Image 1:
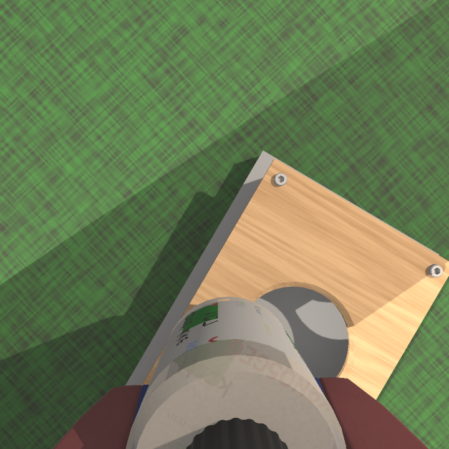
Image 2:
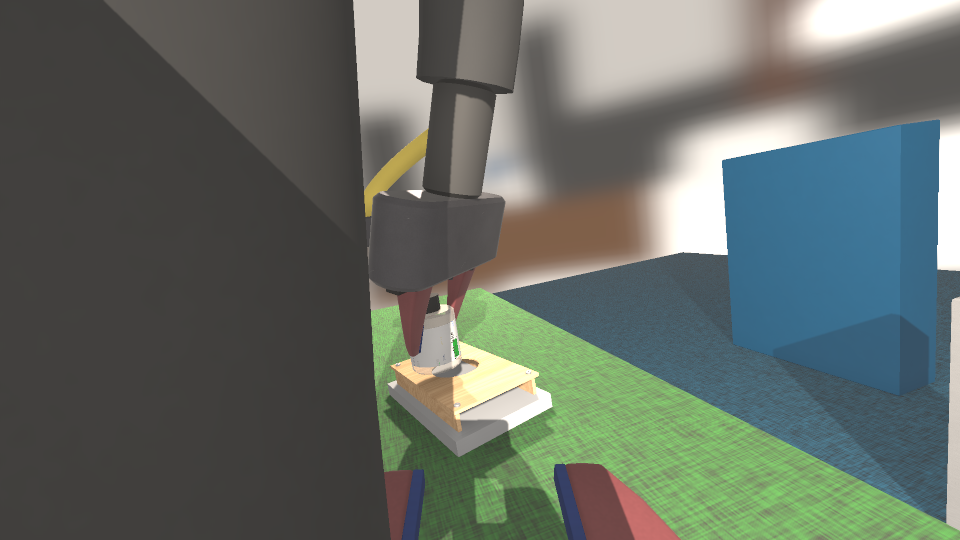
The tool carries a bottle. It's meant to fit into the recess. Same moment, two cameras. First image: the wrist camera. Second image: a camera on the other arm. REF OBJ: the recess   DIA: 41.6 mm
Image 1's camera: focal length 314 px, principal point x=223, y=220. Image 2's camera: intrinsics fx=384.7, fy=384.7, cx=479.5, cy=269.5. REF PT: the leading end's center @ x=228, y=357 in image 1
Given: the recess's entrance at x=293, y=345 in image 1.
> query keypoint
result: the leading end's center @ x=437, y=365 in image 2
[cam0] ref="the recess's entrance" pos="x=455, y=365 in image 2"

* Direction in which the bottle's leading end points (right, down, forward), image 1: [-0.02, -0.01, 1.00]
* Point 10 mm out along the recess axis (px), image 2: x=453, y=355
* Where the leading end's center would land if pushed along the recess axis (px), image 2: x=440, y=377
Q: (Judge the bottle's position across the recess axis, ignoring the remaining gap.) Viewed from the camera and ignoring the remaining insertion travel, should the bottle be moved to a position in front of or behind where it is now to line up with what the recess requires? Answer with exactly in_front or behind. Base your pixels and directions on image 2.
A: behind
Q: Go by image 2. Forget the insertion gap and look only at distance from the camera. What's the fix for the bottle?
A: Move it away from the camera.
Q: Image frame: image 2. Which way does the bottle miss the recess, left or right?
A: left
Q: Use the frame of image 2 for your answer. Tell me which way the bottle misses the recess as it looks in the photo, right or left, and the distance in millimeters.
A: Left, 14.1 millimeters
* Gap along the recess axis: 11.1 mm
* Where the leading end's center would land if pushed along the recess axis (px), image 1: x=227, y=344
